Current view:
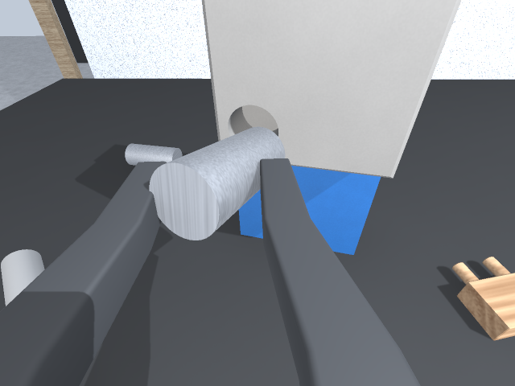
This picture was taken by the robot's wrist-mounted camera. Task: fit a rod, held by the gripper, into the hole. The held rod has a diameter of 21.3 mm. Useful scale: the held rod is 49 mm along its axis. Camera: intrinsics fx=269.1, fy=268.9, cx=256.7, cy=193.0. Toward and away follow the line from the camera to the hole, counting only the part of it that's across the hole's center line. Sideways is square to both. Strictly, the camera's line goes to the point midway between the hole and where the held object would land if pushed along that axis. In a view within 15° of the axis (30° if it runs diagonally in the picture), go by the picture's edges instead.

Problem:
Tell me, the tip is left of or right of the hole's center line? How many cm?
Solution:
Right, 0.69 cm
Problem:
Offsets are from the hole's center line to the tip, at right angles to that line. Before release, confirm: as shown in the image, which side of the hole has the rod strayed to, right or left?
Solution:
Right
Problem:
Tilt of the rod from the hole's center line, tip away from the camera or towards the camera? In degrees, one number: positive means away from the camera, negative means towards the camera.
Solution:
+9.0
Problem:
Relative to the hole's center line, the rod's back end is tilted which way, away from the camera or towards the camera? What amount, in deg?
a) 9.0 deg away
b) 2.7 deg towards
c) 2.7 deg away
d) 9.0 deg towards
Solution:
d
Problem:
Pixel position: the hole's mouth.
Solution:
(252, 130)
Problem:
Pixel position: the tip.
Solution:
(259, 153)
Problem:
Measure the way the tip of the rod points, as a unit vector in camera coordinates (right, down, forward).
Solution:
[0.40, -0.38, 0.83]
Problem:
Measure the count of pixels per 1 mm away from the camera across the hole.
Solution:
2.1
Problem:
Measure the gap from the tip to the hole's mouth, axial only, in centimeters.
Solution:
1.02 cm
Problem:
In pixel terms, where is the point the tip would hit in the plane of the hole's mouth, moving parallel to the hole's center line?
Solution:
(265, 141)
